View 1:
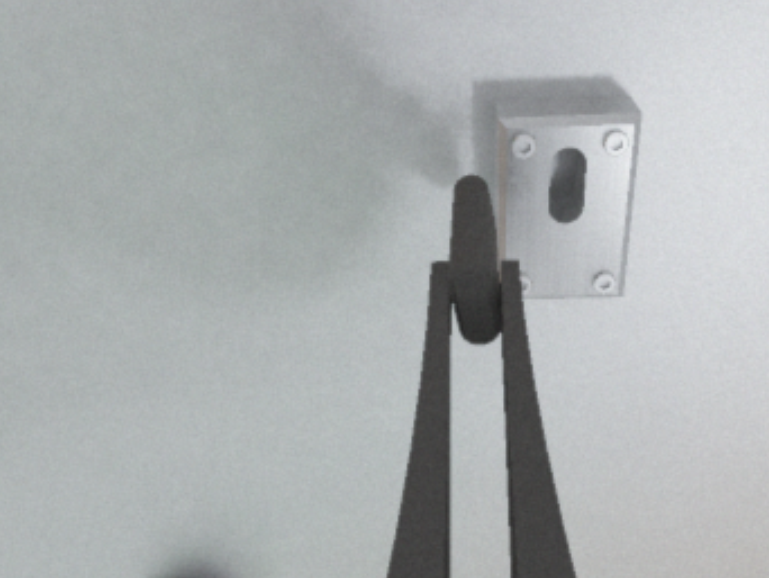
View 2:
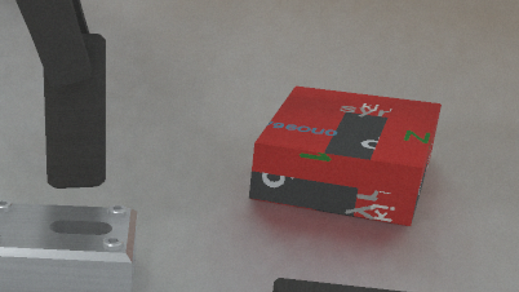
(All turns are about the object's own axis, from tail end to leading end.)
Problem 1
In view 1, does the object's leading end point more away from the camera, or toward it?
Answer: away
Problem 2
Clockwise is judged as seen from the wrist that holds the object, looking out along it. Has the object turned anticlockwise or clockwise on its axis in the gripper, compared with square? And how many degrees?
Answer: 10° anticlockwise
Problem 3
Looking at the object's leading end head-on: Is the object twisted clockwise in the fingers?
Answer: yes
